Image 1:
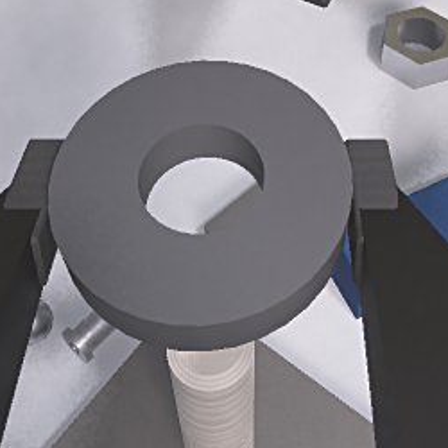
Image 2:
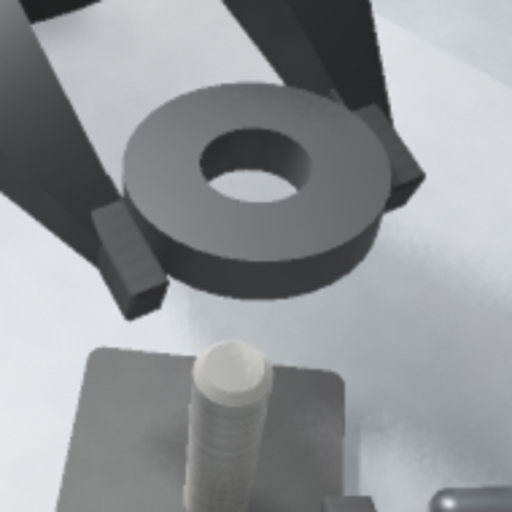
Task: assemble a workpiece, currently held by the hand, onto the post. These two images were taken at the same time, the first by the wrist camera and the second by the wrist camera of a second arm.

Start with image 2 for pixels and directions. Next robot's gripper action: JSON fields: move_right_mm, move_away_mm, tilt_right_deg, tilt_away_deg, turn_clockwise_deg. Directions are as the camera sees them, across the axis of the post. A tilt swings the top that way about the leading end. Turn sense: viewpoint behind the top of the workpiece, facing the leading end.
{"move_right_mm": 0.7, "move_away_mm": 0.6, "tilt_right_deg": 0, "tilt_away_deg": -2, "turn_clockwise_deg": 0}
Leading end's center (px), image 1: [205, 208]
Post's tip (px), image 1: [210, 341]
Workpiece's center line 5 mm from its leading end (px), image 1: [203, 189]
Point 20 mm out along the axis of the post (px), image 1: [205, 290]
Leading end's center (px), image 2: [250, 206]
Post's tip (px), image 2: [233, 367]
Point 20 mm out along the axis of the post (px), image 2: [242, 303]
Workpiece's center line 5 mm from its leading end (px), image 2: [253, 181]
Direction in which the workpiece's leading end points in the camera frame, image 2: [0.02, 0.59, 0.81]
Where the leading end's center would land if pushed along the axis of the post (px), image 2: [229, 369]
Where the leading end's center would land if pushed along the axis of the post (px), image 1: [215, 341]
